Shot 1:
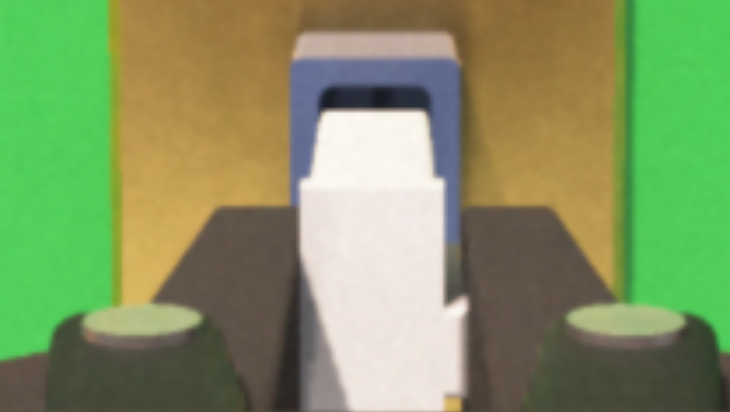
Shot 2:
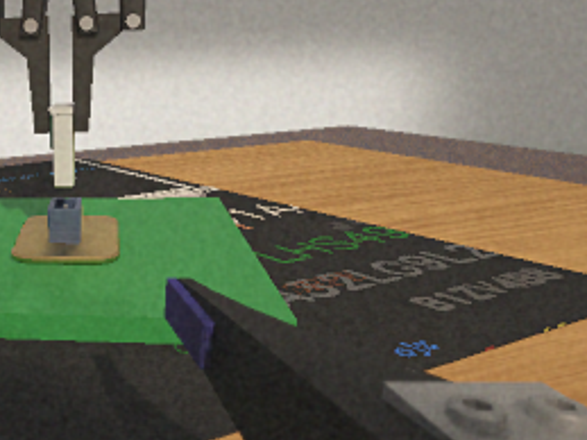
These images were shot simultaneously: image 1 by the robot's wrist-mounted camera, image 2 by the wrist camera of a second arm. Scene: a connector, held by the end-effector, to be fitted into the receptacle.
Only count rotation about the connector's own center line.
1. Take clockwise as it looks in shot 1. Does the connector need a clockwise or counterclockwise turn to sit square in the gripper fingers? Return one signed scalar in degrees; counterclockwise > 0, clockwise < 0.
0
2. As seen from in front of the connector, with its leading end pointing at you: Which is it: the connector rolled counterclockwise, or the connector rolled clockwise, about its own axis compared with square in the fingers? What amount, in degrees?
0°
